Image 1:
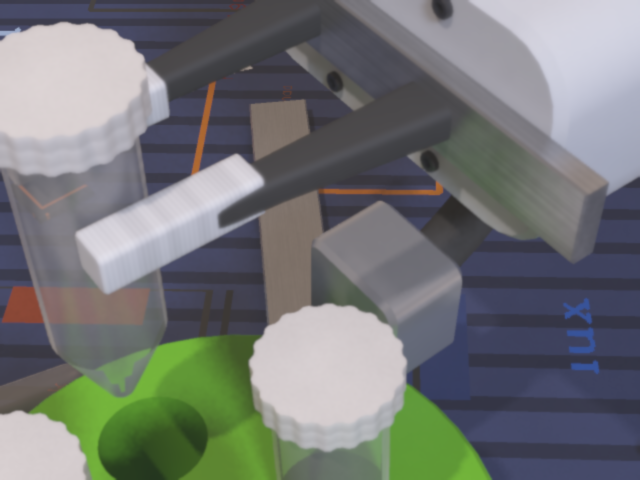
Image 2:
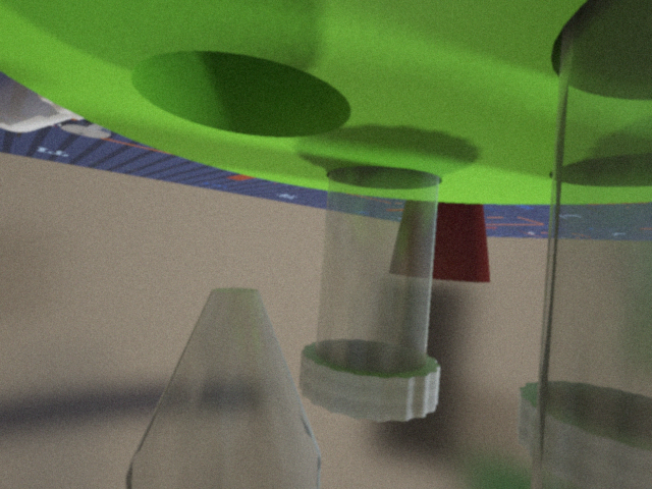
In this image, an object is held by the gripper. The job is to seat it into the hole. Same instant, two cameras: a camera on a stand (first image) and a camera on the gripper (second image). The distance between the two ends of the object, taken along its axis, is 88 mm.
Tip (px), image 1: (121, 386)
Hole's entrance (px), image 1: (152, 440)
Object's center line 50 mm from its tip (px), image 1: (88, 232)
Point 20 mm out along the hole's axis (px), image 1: (141, 388)
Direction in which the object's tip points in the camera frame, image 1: [0.01, 0.69, 0.73]
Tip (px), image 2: (235, 290)
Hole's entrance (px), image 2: (247, 105)
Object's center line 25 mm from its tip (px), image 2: (228, 474)
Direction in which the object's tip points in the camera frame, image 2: [0.03, -1.00, 0.01]
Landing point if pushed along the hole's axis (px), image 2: (250, 116)
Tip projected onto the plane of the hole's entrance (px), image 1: (137, 448)
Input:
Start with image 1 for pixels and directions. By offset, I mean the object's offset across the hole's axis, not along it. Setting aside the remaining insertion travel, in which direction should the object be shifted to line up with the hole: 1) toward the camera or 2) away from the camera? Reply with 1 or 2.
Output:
2
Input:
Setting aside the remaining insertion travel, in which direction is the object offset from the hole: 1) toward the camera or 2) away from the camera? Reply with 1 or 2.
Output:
1
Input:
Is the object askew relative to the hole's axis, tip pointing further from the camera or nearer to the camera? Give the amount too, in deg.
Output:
Further, 2°
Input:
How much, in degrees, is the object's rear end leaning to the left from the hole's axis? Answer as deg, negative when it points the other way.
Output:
-1
